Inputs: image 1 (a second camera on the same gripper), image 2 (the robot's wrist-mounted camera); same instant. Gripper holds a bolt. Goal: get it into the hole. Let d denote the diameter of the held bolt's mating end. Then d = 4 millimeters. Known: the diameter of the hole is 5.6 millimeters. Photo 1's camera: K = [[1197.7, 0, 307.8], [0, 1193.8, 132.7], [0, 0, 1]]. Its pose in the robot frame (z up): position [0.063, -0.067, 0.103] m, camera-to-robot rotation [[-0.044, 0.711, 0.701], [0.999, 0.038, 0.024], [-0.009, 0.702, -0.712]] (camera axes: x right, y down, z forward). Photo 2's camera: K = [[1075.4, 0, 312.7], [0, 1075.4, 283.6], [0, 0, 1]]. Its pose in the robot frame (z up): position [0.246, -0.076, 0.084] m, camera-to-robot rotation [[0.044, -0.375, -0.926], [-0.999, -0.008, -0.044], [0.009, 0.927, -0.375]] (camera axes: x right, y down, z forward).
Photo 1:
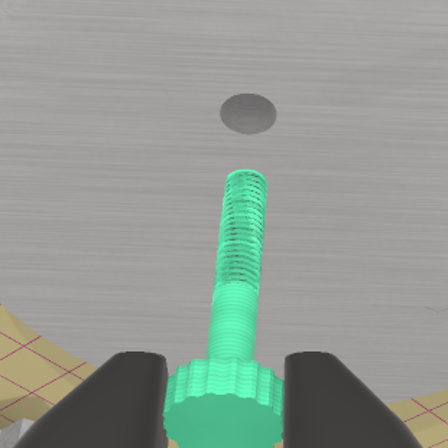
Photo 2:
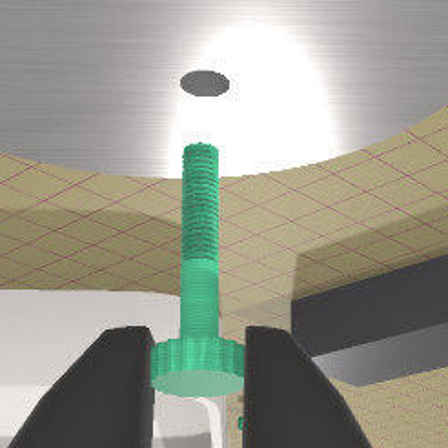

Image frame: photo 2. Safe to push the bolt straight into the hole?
Yes. It's lined up and straight, so slide it straight in.
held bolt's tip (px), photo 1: (246, 182)
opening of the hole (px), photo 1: (248, 114)
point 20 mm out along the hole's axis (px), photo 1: (237, 275)
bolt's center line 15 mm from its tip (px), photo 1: (234, 313)
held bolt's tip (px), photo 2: (200, 150)
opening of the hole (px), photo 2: (205, 84)
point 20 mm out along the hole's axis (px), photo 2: (199, 250)
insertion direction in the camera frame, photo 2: [-0.01, -0.93, 0.38]
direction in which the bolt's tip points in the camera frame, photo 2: [-0.03, -0.93, 0.38]
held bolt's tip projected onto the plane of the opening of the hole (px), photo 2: (203, 81)
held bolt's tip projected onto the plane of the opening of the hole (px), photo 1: (250, 117)

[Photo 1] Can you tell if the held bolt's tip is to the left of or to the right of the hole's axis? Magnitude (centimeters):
0.02 cm right
